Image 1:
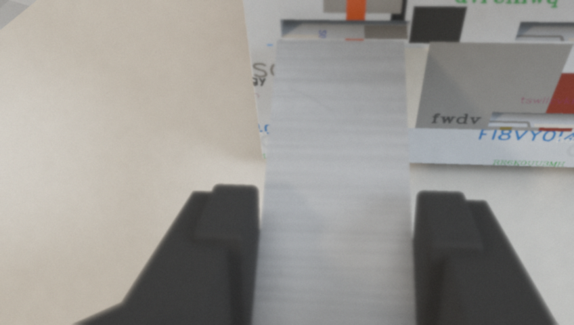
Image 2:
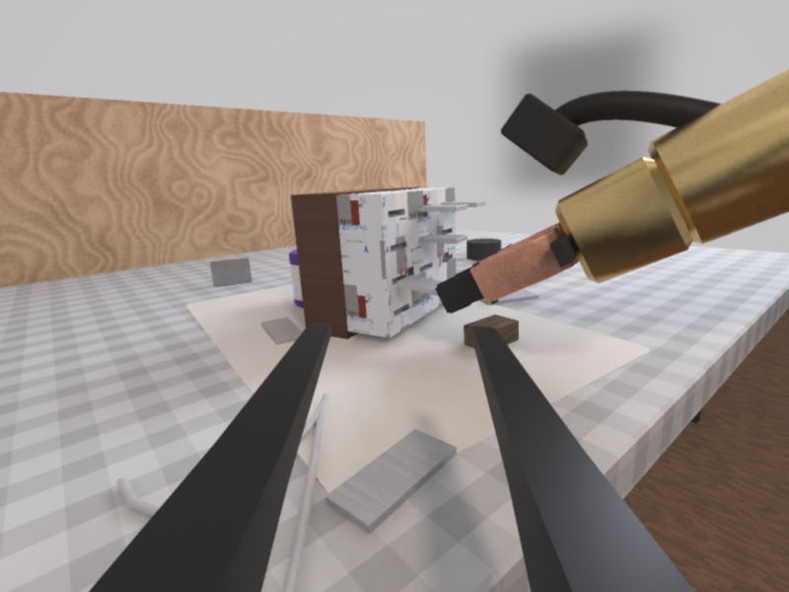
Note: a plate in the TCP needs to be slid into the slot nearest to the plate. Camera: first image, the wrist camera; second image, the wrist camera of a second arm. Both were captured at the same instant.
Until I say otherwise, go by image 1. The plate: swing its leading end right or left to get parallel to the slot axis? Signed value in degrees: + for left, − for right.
0

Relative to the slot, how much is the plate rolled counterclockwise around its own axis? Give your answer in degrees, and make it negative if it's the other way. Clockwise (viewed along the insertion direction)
0

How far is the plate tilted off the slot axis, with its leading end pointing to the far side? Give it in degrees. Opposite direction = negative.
-8

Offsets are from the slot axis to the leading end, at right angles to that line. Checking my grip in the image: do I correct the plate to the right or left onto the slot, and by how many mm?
Right, 1 mm

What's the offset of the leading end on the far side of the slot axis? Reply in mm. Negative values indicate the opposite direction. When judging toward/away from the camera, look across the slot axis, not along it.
1

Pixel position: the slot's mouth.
(344, 29)

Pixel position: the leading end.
(340, 45)

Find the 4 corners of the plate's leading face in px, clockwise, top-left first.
(277, 38), (404, 40), (402, 52), (278, 51)

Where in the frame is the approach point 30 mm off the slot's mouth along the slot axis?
(341, 157)

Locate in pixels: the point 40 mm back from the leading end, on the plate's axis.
(334, 254)

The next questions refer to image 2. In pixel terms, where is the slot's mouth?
(400, 278)

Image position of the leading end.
(404, 280)

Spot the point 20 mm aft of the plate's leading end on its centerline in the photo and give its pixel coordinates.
(429, 286)

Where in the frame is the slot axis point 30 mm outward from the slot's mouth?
(437, 281)

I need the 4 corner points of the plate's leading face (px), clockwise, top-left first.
(396, 281), (412, 274), (411, 279), (396, 286)

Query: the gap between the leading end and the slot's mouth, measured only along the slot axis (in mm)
4 mm

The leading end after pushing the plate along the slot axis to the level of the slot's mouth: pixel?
(399, 279)

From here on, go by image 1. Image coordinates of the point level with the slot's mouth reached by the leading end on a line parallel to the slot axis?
(340, 31)

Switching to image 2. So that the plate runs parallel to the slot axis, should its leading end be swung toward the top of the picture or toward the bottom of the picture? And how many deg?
down, 8°

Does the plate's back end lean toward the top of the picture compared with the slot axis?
no
